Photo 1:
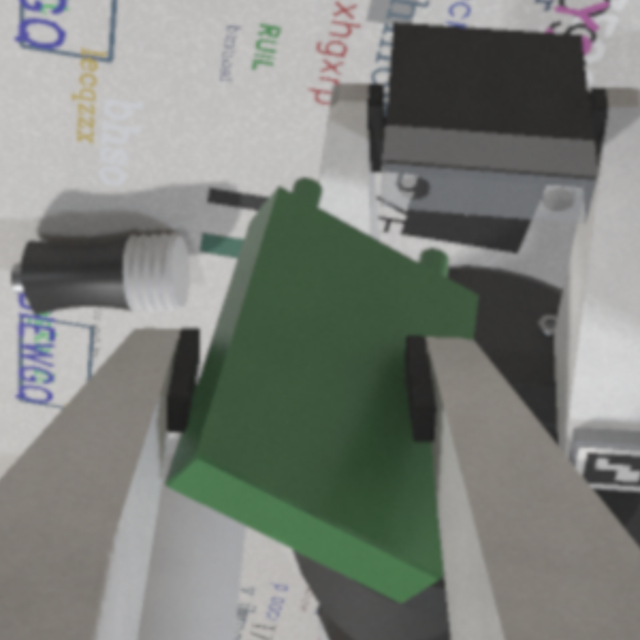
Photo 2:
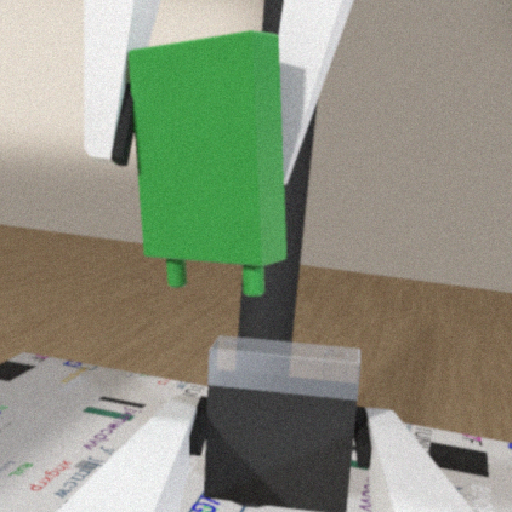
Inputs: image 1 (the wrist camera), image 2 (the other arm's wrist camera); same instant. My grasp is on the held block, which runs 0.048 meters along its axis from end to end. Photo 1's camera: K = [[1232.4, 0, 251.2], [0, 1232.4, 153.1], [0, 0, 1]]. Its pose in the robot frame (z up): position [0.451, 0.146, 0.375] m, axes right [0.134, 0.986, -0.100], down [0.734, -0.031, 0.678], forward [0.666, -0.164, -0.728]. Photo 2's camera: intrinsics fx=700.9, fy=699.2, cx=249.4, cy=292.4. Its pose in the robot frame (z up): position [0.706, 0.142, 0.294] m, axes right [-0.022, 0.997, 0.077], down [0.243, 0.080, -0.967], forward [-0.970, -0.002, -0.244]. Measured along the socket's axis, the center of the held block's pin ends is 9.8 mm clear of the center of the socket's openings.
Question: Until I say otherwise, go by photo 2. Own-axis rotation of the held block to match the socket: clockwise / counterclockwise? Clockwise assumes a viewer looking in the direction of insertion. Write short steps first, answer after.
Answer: Across its tip, its midline runs from (170, 285) to (262, 296)
Matched to the socket, that would run from (157, 291) to (273, 289)
So it's rolled about 28° clockwise
Answer: counterclockwise
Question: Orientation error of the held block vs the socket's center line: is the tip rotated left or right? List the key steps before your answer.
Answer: Tip at (214, 290)
30 mm back along its center line: (205, 138)
If it were straight, that would be at (220, 138)
The difference has a component of 15.3 px left
At about 5.23 px/mm, that's 15.3 / 5.23 = 2.9 mm
Its tail end leans asin(2.9 / 30) = 6° that way, so its tip points right
Answer: right
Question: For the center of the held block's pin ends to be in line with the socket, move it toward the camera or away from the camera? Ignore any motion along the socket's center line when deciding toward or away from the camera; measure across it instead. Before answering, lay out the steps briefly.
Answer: Photo 2: tip at (214, 290), socket at (286, 348)
Photo 1: tip at (372, 220), socket at (485, 194)
Let g be the gap along the axis, d the offset away from photo 2's camera, and s the offset to the right in photo 2
s ≈ -14.9 mm
In photo 2 it looks 10.5 mm out along the axis: 0.95 g + 0.31 d + 0.02 s = 10.5
In photo 1 it looks 3.4 mm out along the axis: 0.7 g - 0.71 d = 3.4
Solving: g = 9.8 mm, d = 4.9 mm
Answer: toward
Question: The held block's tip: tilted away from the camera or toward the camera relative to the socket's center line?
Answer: toward
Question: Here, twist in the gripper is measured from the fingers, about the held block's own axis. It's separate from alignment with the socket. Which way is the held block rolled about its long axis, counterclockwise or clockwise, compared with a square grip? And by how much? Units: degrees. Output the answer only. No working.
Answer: 28 deg clockwise
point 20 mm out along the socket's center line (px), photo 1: (487, 303)
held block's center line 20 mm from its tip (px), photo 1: (347, 334)
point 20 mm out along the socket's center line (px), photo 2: (293, 248)
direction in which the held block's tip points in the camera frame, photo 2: [0.05, 0.98, 0.21]
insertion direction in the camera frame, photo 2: [-0.05, 0.97, 0.24]
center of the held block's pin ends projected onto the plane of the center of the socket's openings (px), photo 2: (212, 336)
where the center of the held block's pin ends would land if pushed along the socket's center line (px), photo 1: (376, 170)
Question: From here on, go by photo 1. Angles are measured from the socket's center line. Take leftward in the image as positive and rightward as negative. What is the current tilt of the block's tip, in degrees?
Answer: -6°
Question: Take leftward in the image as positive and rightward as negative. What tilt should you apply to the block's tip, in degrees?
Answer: 6°
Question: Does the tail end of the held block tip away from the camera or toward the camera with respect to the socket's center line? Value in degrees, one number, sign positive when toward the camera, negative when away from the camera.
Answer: 1
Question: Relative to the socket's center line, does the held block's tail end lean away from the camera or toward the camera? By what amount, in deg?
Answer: 1 deg toward
